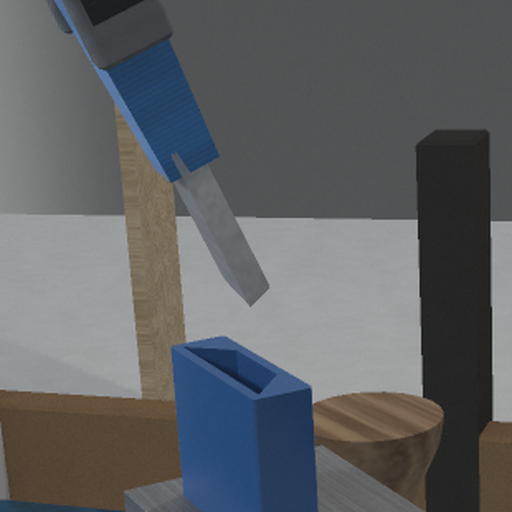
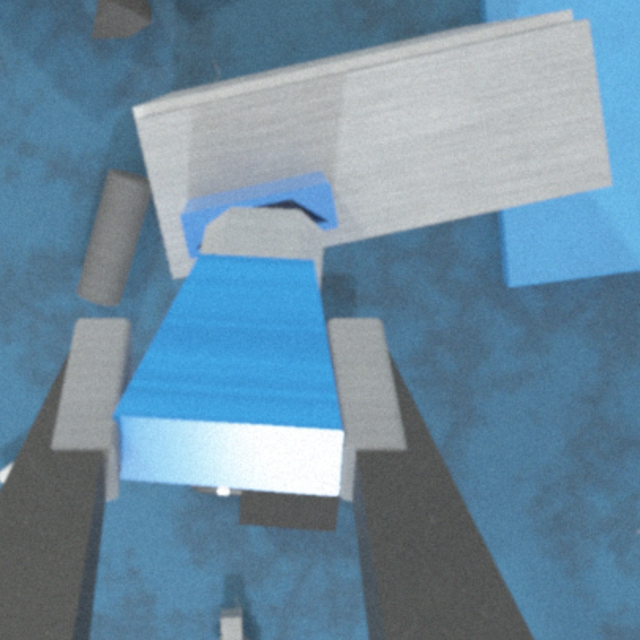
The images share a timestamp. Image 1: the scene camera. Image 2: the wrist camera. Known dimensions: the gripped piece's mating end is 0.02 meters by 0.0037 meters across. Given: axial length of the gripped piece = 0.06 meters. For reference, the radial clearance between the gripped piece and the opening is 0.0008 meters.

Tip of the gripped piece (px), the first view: (249, 287)
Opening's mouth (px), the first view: (237, 365)
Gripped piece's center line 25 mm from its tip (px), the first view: (158, 110)
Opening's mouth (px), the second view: (259, 221)
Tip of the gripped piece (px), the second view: (265, 217)
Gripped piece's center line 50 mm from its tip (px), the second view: (234, 405)
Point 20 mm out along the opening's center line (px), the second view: (259, 238)
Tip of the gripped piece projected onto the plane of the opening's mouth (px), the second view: (264, 209)
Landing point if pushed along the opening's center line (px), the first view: (255, 365)

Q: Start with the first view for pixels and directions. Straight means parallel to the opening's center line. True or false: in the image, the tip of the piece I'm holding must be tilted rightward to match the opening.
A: False

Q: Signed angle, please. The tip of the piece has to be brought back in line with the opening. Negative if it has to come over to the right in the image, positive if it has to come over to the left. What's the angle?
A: 22.8°

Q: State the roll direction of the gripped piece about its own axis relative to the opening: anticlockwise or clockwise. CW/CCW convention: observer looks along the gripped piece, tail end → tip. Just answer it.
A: Clockwise

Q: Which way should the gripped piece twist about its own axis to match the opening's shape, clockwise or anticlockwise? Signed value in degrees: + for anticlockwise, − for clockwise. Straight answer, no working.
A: 13.8

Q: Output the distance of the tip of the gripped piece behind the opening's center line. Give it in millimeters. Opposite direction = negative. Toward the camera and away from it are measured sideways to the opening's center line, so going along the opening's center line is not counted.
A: -0.6

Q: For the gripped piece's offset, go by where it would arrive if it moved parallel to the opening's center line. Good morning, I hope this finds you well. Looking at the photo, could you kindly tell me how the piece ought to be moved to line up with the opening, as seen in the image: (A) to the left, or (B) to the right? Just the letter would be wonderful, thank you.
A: A

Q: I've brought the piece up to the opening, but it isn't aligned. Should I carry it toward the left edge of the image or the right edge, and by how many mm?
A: The left edge, 2.3 mm

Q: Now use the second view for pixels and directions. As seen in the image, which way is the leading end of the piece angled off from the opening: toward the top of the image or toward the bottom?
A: top

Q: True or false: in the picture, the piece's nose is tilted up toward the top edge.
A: True
